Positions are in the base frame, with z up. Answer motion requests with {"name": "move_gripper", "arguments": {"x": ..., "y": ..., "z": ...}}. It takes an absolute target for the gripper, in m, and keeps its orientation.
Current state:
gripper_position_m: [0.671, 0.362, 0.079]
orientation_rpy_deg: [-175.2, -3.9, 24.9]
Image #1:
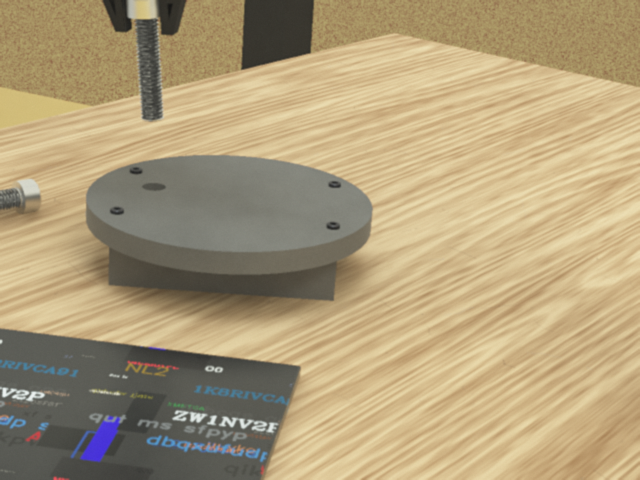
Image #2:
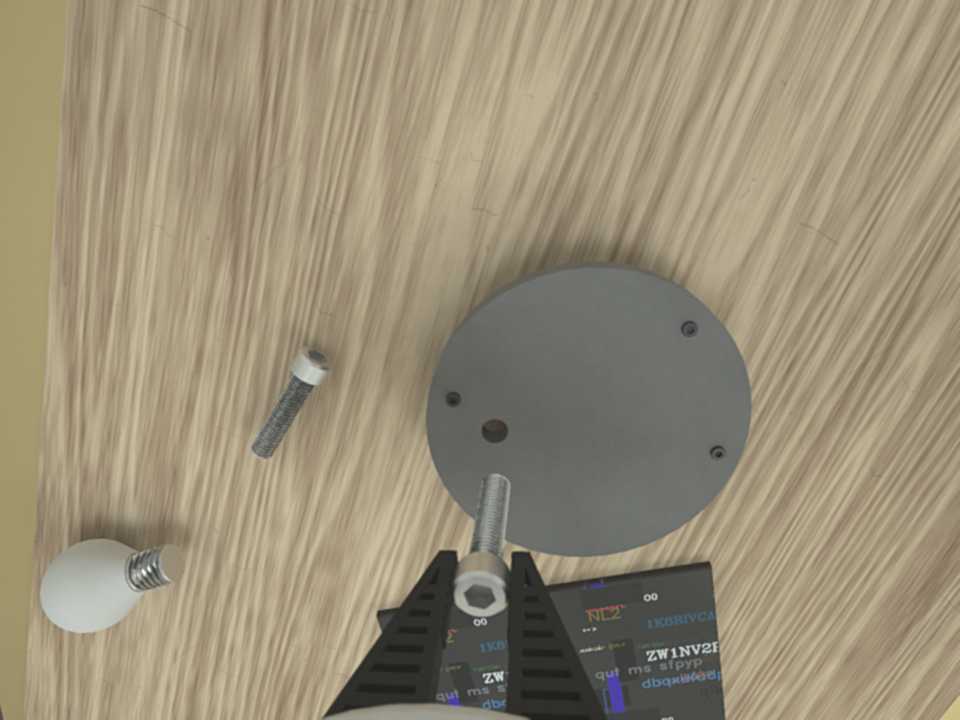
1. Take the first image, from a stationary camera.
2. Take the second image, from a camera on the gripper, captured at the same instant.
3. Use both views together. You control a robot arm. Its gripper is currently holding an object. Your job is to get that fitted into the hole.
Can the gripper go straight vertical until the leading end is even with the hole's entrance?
{"name": "move_gripper", "arguments": {"x": 0.671, "y": 0.362, "z": 0.054}}
